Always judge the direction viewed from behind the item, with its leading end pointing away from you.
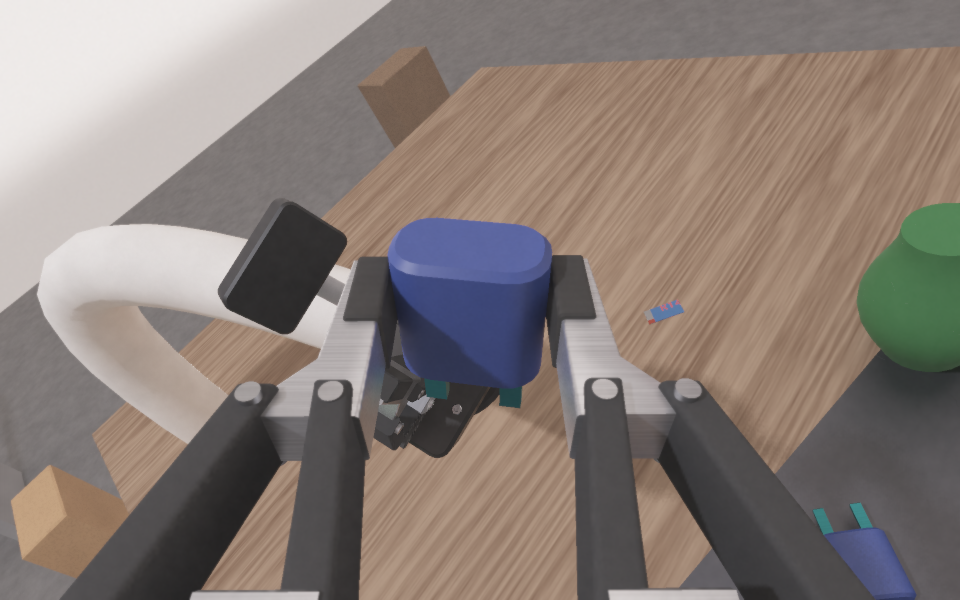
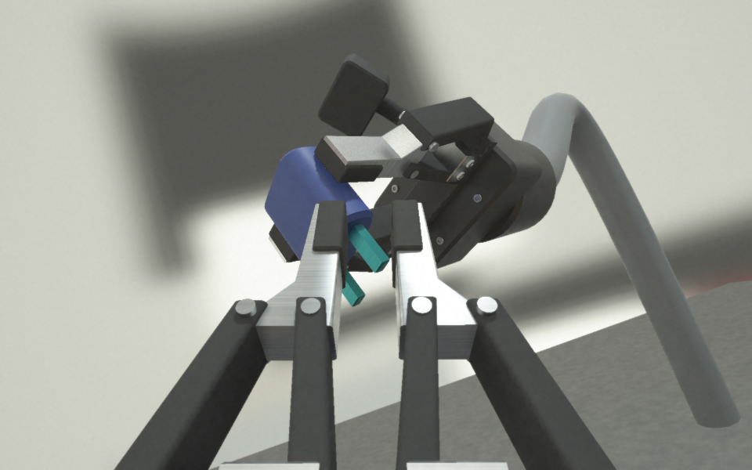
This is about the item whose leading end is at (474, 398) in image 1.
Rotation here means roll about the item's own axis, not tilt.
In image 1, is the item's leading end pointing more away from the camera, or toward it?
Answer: away

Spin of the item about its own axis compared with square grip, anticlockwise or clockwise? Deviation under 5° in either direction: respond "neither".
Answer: clockwise

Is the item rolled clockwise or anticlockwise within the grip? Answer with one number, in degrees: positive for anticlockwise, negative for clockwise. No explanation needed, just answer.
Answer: -9
